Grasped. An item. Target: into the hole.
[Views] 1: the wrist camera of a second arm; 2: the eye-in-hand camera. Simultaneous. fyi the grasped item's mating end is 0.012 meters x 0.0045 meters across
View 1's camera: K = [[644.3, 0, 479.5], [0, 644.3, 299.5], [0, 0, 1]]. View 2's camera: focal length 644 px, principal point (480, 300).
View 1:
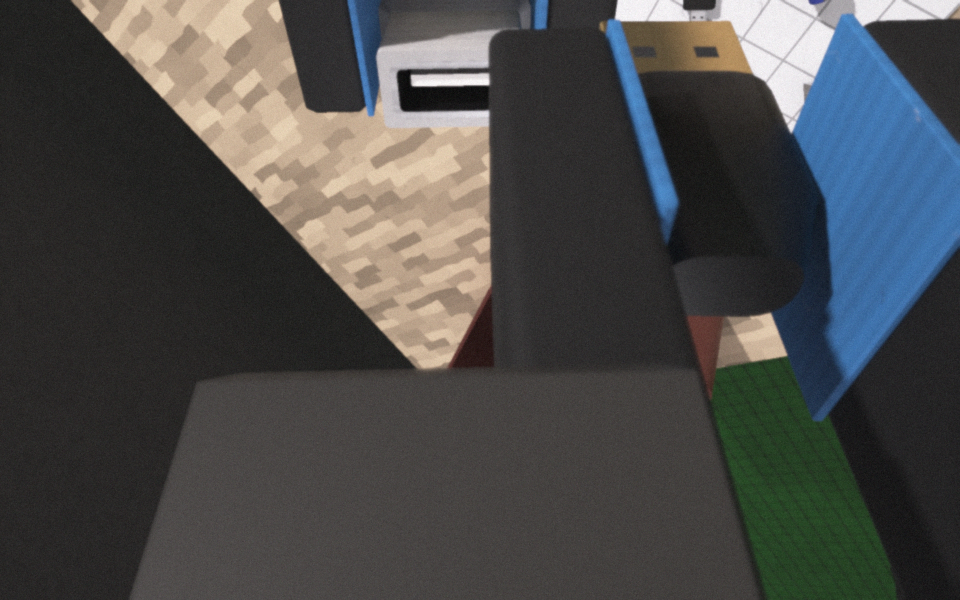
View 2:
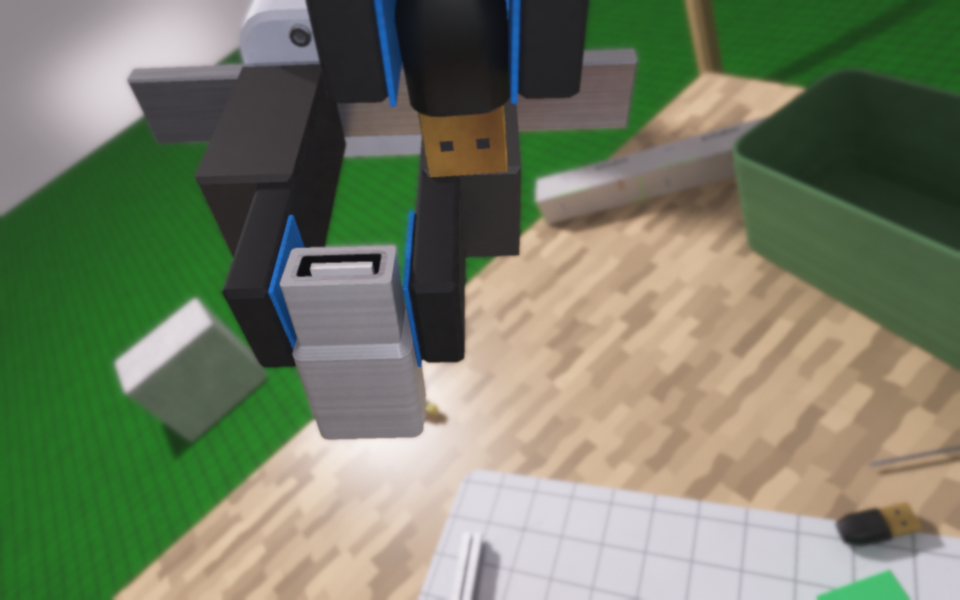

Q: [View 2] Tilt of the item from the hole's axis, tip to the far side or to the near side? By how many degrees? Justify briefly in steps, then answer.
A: If it were straight, the item would be seen about 60° from end-on
It's seen about 52° from end-on
Its back end leans 60 - 52 = 8° to the near side, so its tip points to the far side
=> Far side, 8°

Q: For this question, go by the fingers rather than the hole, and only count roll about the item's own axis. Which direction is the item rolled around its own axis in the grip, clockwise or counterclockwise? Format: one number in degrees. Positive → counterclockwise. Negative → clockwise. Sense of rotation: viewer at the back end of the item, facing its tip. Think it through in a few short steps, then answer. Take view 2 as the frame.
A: Across its tip, its midline runs from (429, 169) to (507, 163)
Square in the fingers, that would run from (429, 169) to (507, 163)
So it's rolled about 0°
=> 0

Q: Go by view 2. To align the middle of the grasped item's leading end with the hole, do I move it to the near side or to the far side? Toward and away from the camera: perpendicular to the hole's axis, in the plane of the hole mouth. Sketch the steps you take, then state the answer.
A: View 2: tip at (468, 166), hole at (339, 265)
View 1: tip at (660, 42), hole at (452, 90)
Let g be the gap along the axis, d the offset away from view 2's camera, and s the offset to the right in view 2
s ≈ 21.7 mm
In view 2 it looks 10.6 mm out along the axis: 0.79 g + 0.6 d - 0.08 s = 10.6
In view 1 it looks -6.0 mm out along the axis: 0.41 g - 0.88 d - 0.25 s = -6.0
Solving: g = 11.2 mm, d = 5.9 mm
=> Near side

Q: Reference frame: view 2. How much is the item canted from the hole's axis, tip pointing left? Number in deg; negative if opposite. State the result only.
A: -4

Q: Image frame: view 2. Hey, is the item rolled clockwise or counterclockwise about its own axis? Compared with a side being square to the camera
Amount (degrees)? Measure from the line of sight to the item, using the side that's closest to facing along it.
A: Clockwise, 4°

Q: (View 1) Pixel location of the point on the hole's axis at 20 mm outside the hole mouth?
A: (445, 181)

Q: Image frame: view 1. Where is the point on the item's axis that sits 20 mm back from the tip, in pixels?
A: (698, 180)

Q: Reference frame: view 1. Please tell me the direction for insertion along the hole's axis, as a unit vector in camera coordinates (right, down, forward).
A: [0.00, -0.67, 0.74]

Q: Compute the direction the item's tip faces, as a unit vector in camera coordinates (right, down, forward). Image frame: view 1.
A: [0.04, -0.77, 0.64]

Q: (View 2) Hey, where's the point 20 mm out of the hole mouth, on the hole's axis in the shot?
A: (312, 149)

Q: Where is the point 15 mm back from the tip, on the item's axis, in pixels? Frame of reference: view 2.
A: (458, 78)

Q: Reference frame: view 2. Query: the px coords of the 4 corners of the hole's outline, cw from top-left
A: (302, 255), (382, 253), (378, 274), (295, 277)

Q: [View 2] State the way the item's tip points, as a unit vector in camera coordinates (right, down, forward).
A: [0.08, 0.64, 0.77]

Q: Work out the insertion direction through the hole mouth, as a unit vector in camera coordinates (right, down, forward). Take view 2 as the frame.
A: [0.04, 0.74, 0.67]

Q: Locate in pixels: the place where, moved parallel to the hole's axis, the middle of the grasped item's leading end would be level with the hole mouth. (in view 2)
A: (471, 225)

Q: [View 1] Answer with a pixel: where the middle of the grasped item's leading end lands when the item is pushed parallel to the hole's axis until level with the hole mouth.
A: (639, 3)

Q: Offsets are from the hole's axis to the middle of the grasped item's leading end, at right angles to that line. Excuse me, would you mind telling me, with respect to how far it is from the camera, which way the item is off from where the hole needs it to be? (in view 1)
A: Too near the camera

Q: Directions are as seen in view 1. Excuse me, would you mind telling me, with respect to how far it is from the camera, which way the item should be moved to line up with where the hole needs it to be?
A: Farther from the camera
